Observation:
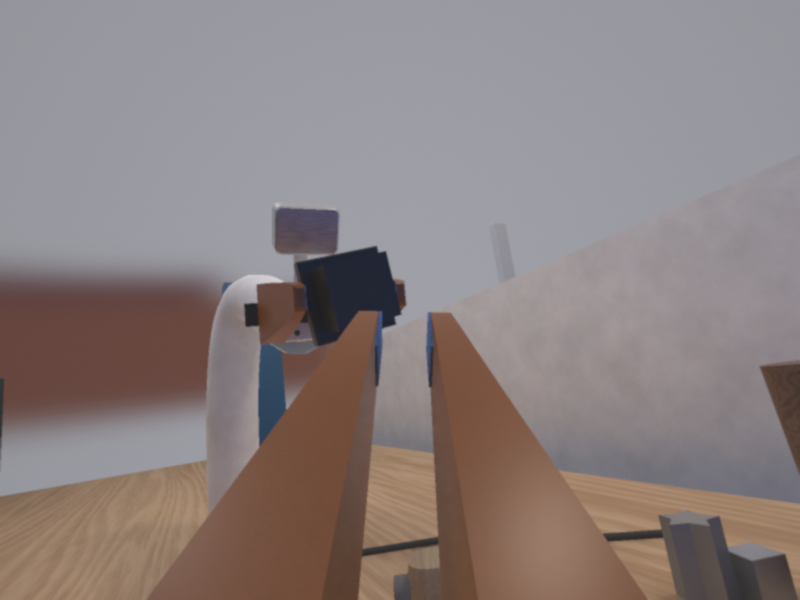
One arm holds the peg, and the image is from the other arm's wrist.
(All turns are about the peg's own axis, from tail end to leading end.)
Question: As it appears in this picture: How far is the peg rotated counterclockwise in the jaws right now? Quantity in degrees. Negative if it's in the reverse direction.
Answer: 11
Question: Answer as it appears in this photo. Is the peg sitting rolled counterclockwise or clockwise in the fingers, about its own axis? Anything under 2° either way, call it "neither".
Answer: Counterclockwise
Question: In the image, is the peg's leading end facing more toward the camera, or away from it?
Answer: Toward
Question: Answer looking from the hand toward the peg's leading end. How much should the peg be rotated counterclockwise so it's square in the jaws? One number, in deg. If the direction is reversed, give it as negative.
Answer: 11
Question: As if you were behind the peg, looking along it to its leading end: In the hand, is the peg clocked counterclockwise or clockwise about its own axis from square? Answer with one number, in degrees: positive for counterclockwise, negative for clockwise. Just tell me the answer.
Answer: -11
